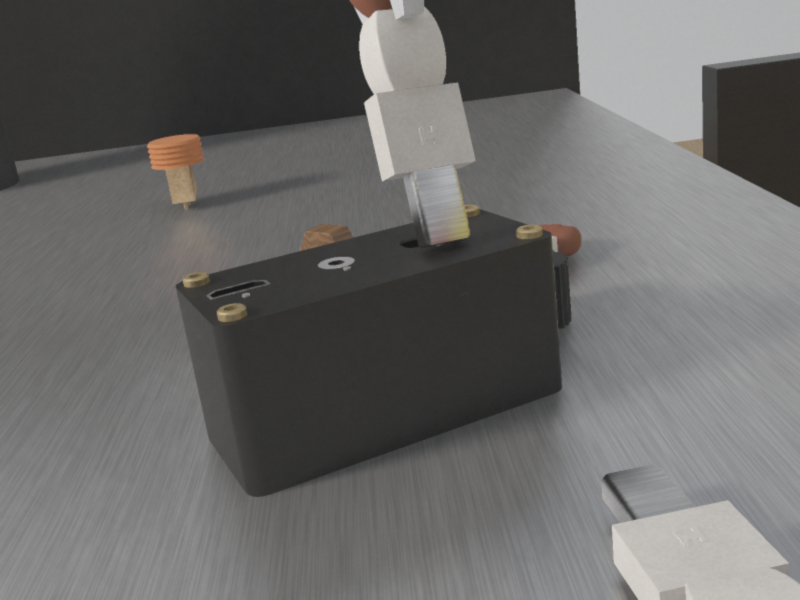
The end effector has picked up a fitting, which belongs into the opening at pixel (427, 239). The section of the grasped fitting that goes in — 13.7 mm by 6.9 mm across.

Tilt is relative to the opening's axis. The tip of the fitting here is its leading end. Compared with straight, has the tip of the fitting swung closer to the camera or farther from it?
closer

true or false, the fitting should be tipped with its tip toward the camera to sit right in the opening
false

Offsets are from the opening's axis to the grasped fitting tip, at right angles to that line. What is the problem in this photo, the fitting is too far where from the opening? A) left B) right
B

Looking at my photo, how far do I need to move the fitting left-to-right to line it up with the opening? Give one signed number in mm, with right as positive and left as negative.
-5 mm

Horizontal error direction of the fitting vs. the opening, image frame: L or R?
R

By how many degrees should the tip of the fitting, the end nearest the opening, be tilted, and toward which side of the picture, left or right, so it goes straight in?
6.3° to the left

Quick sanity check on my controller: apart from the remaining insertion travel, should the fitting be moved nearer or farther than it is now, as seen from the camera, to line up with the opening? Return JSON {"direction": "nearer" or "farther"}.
{"direction": "farther"}

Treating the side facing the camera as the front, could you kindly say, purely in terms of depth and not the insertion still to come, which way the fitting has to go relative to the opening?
Toward the back
